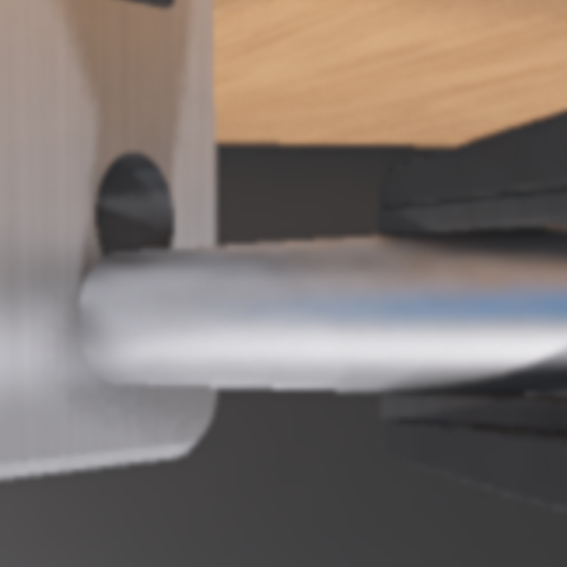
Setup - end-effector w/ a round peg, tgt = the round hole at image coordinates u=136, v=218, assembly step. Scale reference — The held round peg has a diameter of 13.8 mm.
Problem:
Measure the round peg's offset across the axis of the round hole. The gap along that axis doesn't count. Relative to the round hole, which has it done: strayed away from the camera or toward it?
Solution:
toward

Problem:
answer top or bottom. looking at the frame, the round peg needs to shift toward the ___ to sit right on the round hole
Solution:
top

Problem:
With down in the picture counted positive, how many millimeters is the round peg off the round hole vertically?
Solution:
10.4 mm

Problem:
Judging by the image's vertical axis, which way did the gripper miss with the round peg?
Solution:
Down
